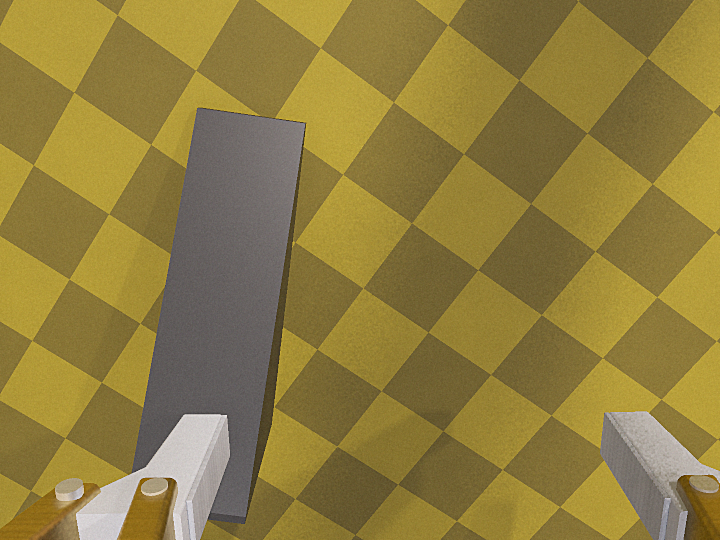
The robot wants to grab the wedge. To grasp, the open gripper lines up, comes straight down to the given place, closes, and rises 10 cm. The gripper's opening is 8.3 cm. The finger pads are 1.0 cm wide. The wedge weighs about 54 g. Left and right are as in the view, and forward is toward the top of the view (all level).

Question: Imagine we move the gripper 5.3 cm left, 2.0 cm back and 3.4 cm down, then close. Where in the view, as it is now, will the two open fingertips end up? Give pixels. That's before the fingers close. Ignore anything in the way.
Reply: (71, 433) and (364, 431)

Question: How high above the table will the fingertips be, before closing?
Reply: 1.0 cm

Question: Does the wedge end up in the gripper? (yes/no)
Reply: yes

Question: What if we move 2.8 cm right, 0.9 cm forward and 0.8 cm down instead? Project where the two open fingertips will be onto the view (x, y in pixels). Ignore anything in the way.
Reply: (355, 381) and (716, 379)

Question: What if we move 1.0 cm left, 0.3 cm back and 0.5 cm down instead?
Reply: (189, 432) and (546, 430)
